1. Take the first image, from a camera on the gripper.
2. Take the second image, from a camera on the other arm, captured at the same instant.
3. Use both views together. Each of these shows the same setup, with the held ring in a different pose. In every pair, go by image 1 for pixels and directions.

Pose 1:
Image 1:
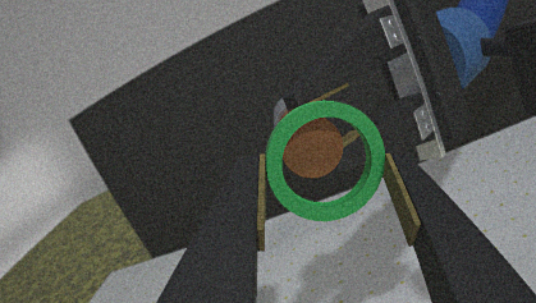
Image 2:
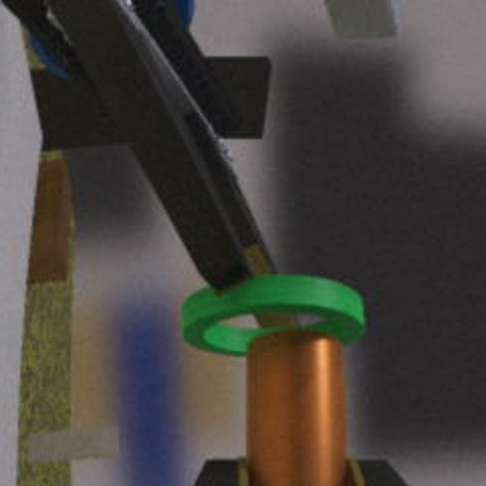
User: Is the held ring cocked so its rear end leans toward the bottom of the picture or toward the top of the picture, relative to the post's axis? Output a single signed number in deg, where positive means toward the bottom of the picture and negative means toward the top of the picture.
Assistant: -0.1
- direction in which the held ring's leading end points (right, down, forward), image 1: [-0.10, -0.22, 0.97]

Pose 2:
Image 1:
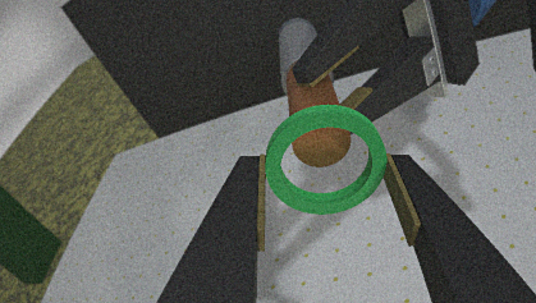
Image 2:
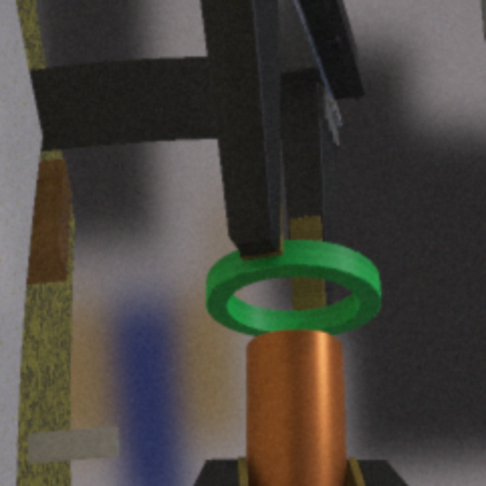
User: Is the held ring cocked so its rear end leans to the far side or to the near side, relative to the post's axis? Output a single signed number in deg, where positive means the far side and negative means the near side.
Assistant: 0.0
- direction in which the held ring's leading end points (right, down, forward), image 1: [-0.01, -0.57, 0.82]

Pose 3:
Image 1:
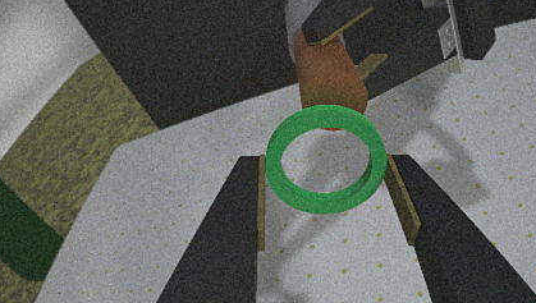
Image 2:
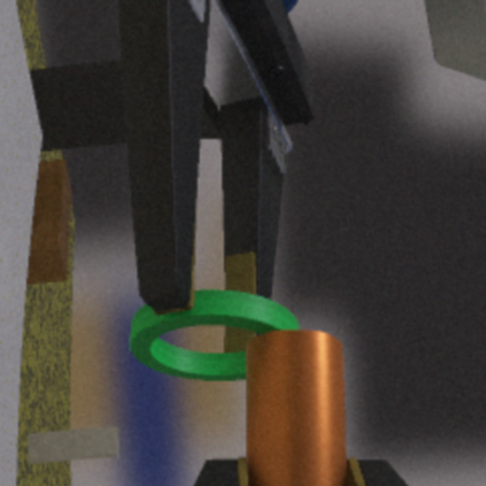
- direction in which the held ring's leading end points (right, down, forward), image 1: [0.04, -0.57, 0.82]

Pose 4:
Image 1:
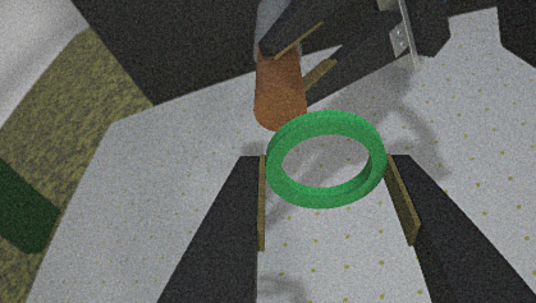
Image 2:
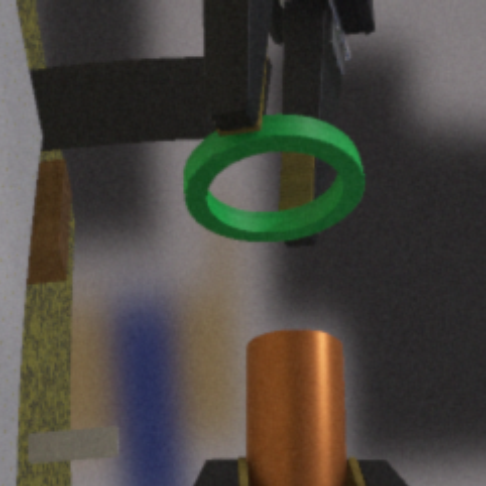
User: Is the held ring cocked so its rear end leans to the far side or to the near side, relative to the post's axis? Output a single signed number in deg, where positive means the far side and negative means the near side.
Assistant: +5.4
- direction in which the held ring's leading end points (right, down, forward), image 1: [-0.01, -0.71, 0.71]

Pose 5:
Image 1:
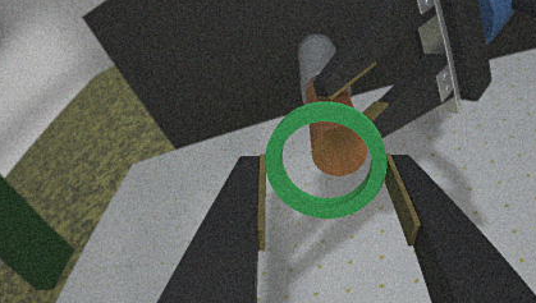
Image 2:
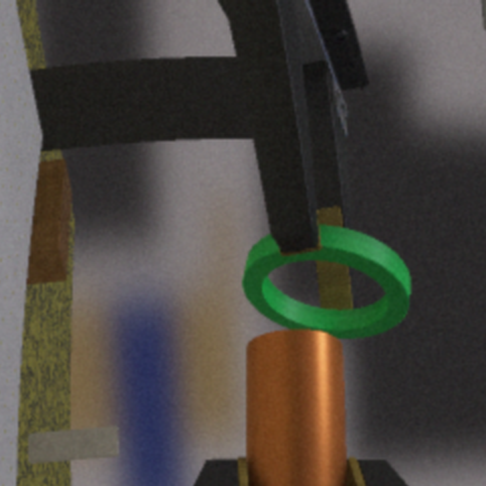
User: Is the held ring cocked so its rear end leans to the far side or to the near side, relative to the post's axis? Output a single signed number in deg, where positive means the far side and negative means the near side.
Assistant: -9.4
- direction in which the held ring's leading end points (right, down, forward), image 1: [0.19, -0.41, 0.89]

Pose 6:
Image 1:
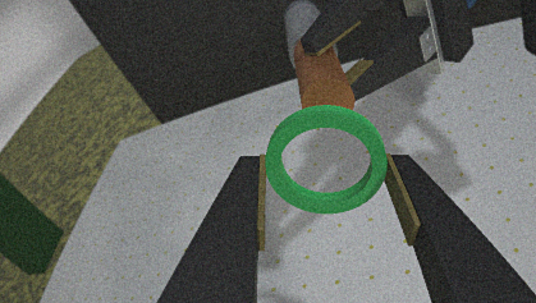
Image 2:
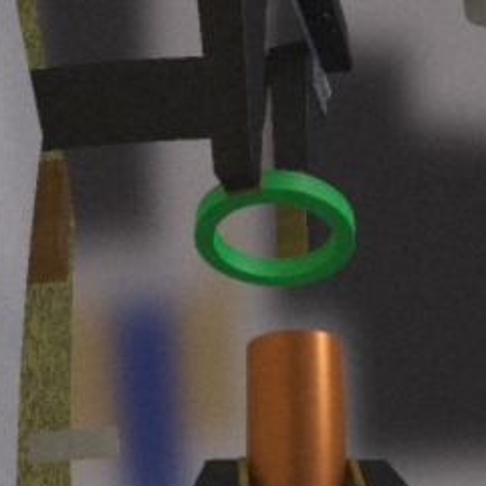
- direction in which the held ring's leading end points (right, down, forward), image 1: [0.12, -0.58, 0.80]
